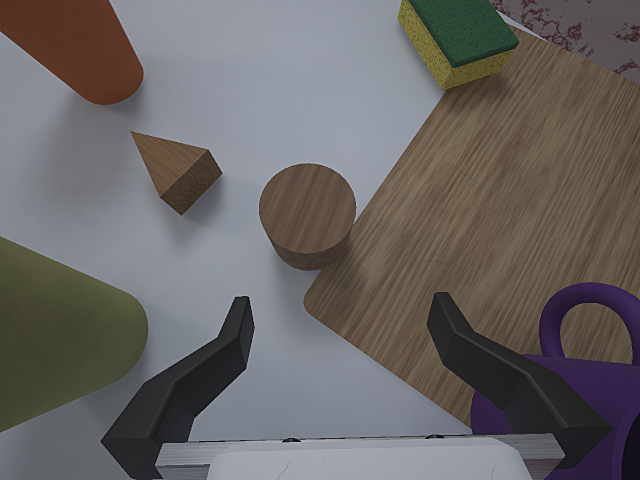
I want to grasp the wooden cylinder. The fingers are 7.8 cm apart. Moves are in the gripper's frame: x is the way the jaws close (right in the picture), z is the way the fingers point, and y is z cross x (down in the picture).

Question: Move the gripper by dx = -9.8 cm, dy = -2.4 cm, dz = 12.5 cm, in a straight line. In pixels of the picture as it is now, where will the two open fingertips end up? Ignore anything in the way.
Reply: (143, 166) and (249, 164)

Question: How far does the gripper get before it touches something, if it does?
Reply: About 5.7 cm

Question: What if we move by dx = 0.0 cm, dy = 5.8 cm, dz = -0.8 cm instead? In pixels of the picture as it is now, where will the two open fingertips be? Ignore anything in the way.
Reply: (264, 405) and (414, 401)

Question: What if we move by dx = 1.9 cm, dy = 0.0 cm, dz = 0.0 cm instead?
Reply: (296, 312) and (473, 308)
